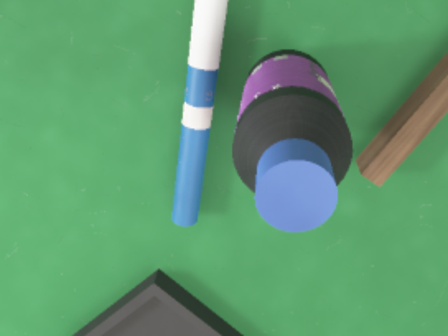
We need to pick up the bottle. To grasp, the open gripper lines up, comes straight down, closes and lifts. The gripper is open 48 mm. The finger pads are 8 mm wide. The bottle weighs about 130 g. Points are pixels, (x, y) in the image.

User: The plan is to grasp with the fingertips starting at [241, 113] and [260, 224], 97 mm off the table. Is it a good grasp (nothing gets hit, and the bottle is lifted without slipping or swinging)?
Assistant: No.
